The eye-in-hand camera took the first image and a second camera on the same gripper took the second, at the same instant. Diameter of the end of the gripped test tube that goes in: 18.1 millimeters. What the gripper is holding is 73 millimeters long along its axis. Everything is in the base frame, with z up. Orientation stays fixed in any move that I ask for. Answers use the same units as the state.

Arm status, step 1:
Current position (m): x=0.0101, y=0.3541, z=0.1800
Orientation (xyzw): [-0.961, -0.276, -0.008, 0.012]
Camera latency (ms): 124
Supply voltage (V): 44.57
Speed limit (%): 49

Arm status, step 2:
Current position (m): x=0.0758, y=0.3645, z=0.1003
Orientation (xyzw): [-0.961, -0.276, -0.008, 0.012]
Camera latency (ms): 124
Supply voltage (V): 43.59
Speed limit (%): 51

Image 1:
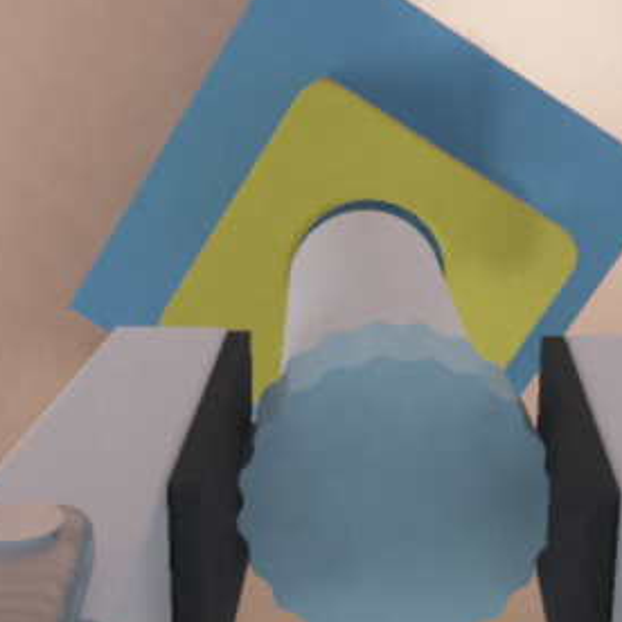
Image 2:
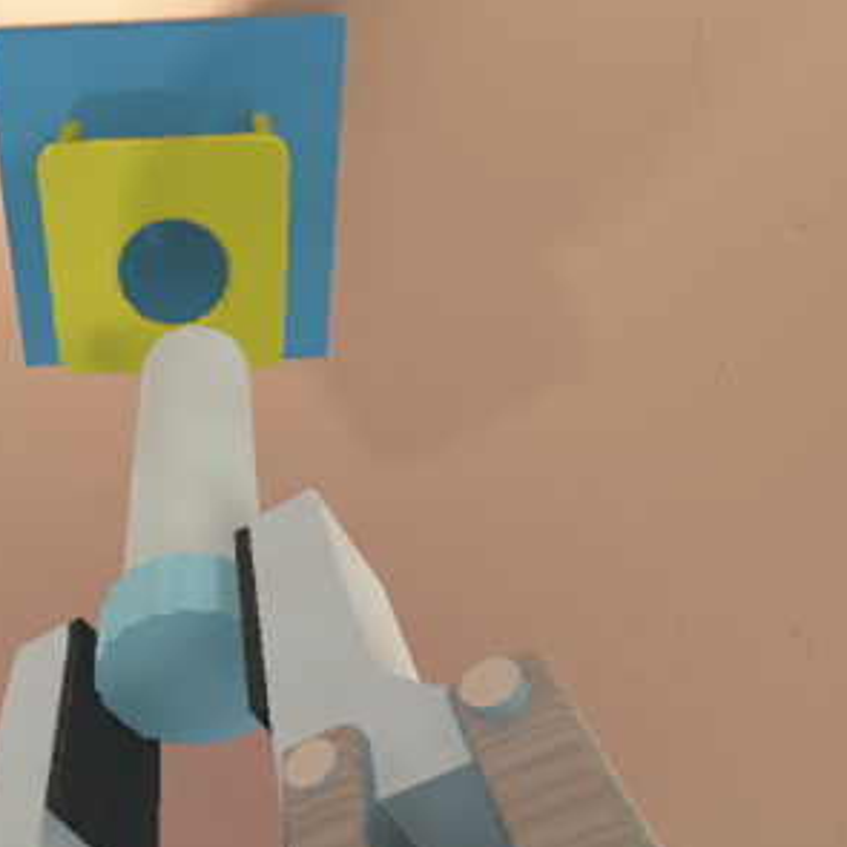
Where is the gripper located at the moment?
x=0.0758, y=0.3645, z=0.1003
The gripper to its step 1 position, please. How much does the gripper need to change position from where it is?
x=-0.0657, y=-0.0104, z=0.0797
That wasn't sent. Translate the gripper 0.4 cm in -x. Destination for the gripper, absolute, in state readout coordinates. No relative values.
x=0.0718, y=0.3645, z=0.1003
